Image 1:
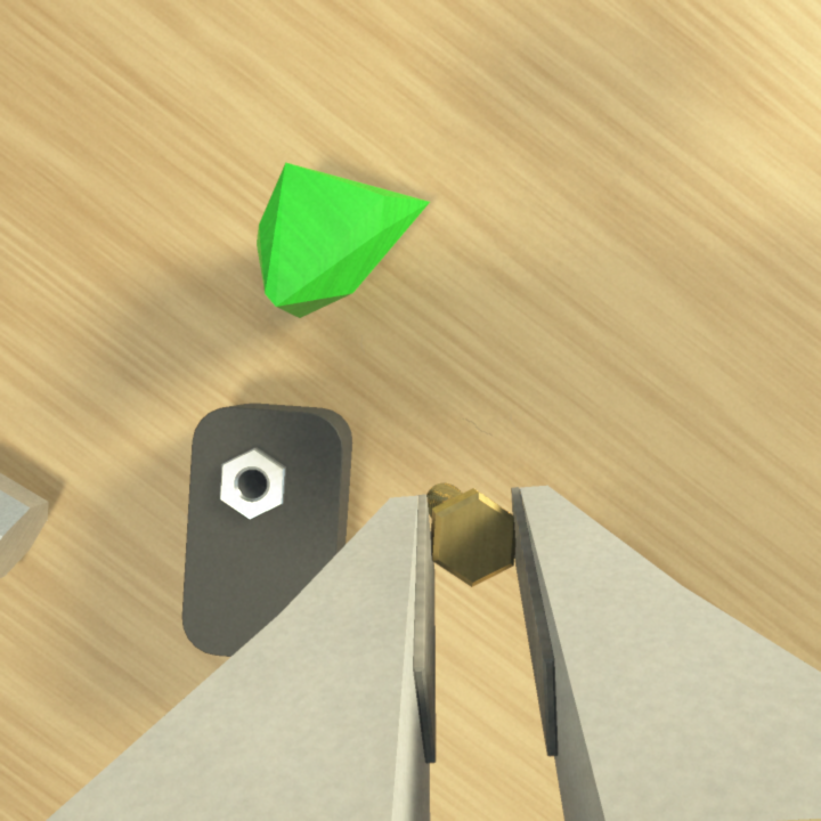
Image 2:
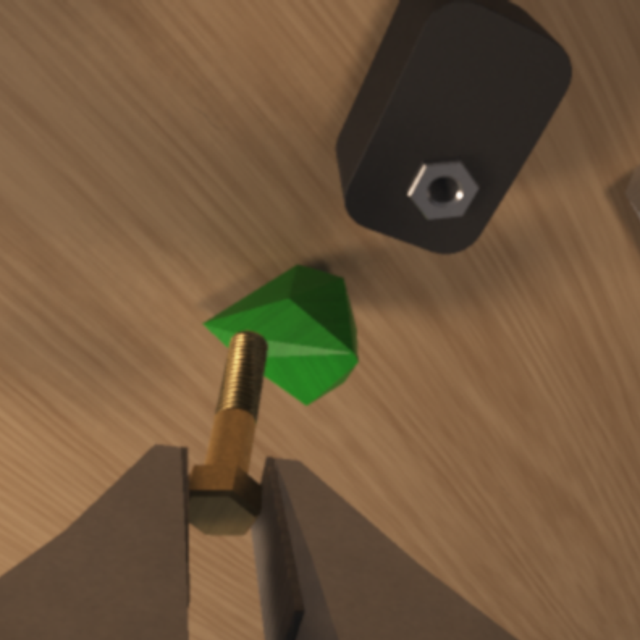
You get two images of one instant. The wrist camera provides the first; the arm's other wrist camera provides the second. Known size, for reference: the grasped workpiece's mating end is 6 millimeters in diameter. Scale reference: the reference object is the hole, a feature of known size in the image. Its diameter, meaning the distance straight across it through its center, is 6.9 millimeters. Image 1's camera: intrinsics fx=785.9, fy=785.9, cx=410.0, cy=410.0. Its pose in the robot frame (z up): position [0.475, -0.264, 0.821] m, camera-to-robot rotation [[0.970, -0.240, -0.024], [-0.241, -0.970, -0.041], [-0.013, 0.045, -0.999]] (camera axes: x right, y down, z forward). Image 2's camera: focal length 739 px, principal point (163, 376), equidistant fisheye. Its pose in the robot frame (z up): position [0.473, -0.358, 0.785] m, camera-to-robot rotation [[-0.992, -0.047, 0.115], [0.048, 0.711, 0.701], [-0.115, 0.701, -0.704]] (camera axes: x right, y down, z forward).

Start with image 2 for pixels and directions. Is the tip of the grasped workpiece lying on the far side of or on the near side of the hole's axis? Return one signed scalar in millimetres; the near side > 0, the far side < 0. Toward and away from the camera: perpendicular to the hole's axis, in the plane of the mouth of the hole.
15
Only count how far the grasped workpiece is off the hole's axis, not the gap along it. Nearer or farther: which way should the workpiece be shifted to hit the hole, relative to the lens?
Farther
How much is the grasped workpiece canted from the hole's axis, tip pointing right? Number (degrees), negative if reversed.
5
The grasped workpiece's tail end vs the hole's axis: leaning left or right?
left
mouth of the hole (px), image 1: (251, 484)
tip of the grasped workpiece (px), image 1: (443, 501)
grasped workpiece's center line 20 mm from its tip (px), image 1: (461, 523)
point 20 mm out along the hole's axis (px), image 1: (230, 498)
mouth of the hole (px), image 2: (444, 191)
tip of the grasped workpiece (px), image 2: (249, 344)
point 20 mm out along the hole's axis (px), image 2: (463, 242)
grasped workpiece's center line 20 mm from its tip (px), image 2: (230, 444)
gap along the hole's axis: 58 mm
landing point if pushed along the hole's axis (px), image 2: (255, 161)
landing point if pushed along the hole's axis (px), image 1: (436, 459)
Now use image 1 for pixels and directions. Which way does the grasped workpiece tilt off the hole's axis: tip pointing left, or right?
left
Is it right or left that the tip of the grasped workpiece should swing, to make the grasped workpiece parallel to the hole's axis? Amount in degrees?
5 degrees right
